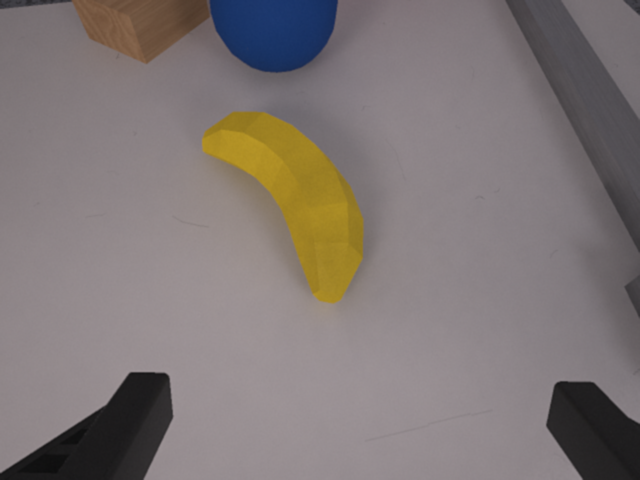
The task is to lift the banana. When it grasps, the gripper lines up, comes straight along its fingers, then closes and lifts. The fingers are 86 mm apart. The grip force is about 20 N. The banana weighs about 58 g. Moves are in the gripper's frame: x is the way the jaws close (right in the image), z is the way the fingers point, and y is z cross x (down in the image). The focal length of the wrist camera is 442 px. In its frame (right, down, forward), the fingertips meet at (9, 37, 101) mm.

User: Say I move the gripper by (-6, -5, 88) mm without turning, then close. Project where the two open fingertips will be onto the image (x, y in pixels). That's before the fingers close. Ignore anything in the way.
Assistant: (226, 251) and (434, 255)

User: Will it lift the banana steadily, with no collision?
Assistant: Yes.
